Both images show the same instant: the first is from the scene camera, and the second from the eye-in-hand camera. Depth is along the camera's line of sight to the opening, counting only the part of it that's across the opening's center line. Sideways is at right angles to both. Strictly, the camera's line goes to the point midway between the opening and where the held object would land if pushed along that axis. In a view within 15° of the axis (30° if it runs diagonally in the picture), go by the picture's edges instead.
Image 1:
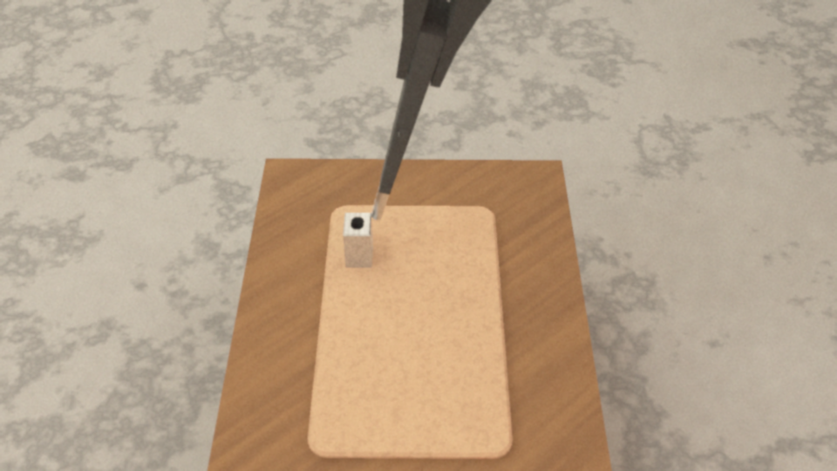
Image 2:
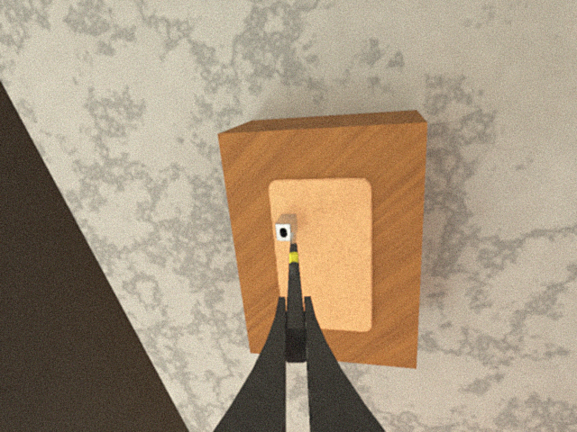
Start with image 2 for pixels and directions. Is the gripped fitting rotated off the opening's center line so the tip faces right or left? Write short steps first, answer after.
Tip at (293, 236)
50 mm back along its center line: (295, 309)
If it were straight, that would be at (260, 299)
The difference has a component of 35.1 px right
At about 3.08 px/mm, that's 35.1 / 3.08 = 11.4 mm
Its rear end leans asin(11.4 / 50) = 13° that way, so its tip points left
Answer: Left

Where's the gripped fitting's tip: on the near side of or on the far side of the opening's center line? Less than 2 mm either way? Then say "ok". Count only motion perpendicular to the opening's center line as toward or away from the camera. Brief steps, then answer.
Image 2: tip at (293, 236), opening at (283, 232)
Image 1: tip at (376, 214), opening at (357, 223)
Let g be the gap along the axis, d the offset away from image 2's camera, and s the offset to the right in image 2
s ≈ 4.7 mm
In image 2 it looks -0.8 mm out along the axis: 0.46 g + 0.89 d - 0.03 s = -0.8
In image 1 it looks 2.1 mm out along the axis: 0.7 g - 0.57 d - 0.43 s = 2.1
Solving: g = 3.7 mm, d = -2.7 mm
Answer: Near side

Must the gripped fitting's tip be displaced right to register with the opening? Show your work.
Tip at (293, 236), opening at (283, 232)
Gap along the axis ≈ 3.7 mm
Pushed straight in, it lands at (295, 233)
Its miss has a component of 10.3 px right
Scale that way ≈ 2.19 px/mm
Offset = 10.3 / 2.19 = 4.7 mm
Answer: No
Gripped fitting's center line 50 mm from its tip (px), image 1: (418, 73)
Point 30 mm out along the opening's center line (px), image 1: (351, 137)
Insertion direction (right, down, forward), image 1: [0.00, 0.69, 0.72]
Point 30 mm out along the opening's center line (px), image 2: (265, 263)
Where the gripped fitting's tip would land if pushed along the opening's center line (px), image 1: (377, 223)
